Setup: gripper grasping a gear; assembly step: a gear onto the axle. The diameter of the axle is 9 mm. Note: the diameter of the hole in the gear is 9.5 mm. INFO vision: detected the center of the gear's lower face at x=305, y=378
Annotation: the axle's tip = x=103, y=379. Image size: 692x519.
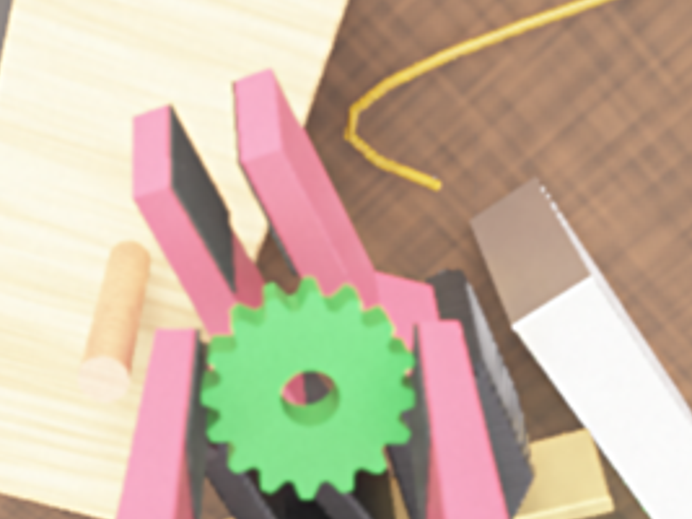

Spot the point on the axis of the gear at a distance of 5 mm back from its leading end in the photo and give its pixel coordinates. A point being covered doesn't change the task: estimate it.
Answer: x=308, y=388
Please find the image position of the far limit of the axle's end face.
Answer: x=102, y=401
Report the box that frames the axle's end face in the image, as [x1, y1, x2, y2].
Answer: [77, 357, 128, 401]
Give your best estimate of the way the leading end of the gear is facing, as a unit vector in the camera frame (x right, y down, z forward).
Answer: [-0.04, -0.35, 0.94]
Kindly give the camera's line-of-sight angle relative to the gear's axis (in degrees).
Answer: 19 degrees
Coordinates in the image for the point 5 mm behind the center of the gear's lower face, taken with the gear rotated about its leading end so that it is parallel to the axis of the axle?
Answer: x=307, y=394
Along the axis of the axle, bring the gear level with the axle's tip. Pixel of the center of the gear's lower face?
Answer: x=303, y=352
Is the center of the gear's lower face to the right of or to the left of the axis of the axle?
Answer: right
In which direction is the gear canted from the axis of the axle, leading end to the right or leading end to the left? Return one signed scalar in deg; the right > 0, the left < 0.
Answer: -1
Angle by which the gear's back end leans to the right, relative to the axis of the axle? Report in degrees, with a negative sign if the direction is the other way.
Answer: 1
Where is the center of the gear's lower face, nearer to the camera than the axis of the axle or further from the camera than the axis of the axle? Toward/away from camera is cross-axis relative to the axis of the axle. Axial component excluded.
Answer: nearer
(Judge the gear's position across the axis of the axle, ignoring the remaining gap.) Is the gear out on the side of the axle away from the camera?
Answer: No
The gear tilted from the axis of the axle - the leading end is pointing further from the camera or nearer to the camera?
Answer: further
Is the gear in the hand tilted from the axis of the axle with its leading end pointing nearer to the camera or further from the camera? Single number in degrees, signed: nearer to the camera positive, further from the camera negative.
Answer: -11
